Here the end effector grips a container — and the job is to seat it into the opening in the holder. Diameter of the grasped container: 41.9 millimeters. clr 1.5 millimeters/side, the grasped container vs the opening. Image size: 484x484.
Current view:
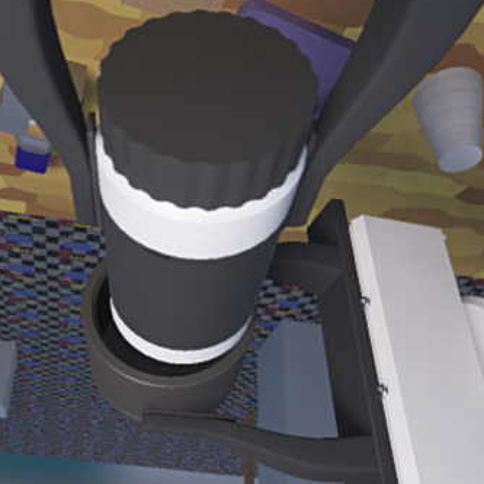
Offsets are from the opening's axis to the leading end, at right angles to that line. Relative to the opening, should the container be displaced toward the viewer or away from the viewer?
Away from the viewer
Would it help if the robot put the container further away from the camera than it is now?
Yes
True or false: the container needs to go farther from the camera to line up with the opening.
True
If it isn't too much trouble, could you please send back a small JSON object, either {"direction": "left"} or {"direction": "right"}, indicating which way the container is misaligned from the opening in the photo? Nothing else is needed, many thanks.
{"direction": "right"}
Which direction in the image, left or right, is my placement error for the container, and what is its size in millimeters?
Right, 3 mm
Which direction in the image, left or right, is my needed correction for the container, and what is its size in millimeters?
Left, 3 mm
